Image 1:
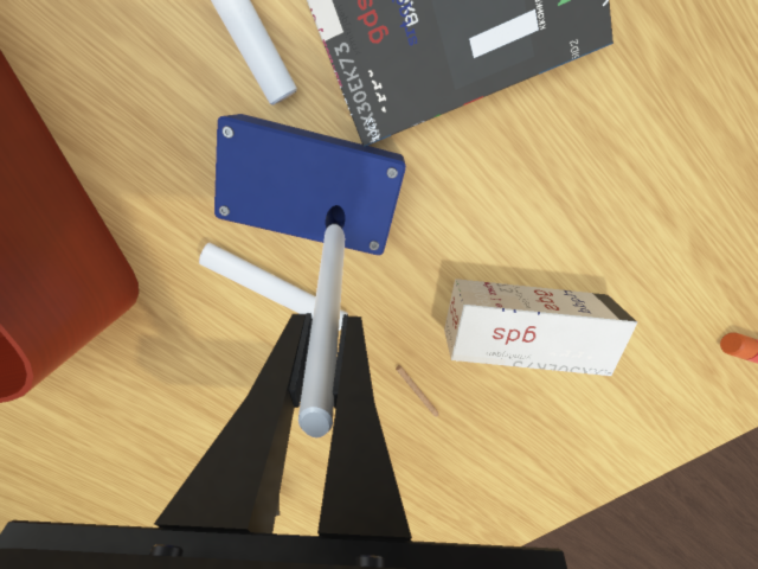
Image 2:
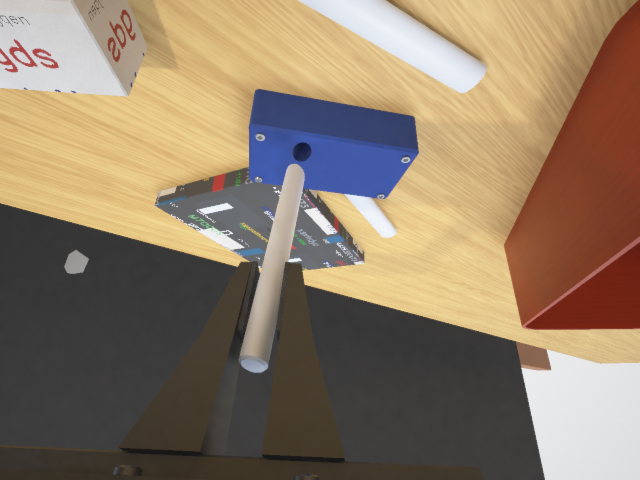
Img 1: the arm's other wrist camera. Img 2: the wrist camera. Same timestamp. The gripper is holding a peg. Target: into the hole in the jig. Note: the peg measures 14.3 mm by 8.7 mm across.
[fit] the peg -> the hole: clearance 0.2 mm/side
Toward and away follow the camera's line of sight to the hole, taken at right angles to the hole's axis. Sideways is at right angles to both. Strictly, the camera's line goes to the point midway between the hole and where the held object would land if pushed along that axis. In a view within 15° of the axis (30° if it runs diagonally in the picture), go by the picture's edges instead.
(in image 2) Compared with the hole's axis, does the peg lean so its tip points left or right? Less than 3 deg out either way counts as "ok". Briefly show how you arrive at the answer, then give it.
Tip at [295, 174]
50 mm back along its center line: [275, 264]
If it were straight, that would be at [287, 278]
The difference has a component of 12.2 px left
At about 2.62 px/mm, that's 12.2 / 2.62 = 4.7 mm
Its tail end leans asin(4.7 / 50) = 5° that way, so its tip points right
Answer: right

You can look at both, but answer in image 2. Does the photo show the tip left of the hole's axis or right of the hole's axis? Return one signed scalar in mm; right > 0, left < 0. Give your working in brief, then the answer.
Tip at [295, 174], hole at [301, 152]
Gap along the axis ≈ 15.5 mm
Pushed straight in, it lands at [297, 148]
Its miss has a component of 4.5 px left
Scale that way ≈ 2.06 px/mm
Offset = 4.5 / 2.06 = 2.2 mm
Answer: -2.2

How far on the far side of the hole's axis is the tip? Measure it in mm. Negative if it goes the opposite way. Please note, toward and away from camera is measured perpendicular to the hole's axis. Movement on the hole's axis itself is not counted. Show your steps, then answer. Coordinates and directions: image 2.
Image 2: tip at [295, 174], hole at [301, 152]
Image 1: tip at [334, 237], hole at [335, 220]
Let g be the gap along the axis, d the offset away from image 2's camera, and s the offset to the right in image 2
s ≈ -2.2 mm
In image 2 it looks 10.3 mm out along the axis: 0.77 g + 0.63 d + 0.01 s = 10.3
In image 1 it looks 6.7 mm out along the axis: 0.33 g - 0.9 d + 0.28 s = 6.7
Solving: g = 15.4 mm, d = -2.5 mm
Answer: -2.5

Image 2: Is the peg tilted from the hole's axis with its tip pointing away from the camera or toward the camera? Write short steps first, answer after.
If it were straight, the peg would be seen about 54° from end-on
It's seen about 42° from end-on
Its tail end leans 54 - 42 = 12° toward the camera, so its tip points away from the camera
Answer: away

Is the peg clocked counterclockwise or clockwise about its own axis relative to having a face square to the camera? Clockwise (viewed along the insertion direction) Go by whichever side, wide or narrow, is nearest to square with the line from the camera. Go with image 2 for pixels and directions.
counterclockwise

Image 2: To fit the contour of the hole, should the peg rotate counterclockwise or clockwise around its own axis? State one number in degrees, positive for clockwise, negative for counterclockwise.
11

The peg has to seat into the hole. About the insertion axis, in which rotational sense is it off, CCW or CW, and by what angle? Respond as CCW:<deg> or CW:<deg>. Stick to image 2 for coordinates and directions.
CCW:11
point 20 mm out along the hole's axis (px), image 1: [328, 234]
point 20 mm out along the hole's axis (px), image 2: [299, 186]
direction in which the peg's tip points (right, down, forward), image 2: [0.11, -0.78, 0.62]
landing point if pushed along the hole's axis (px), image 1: [339, 226]

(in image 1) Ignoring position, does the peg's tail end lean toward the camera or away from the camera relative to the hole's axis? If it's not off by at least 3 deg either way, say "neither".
away

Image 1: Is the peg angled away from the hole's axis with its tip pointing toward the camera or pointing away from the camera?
toward

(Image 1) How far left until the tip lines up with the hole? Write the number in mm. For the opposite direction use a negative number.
2.8

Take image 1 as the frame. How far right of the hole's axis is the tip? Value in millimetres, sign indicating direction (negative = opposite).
2.8
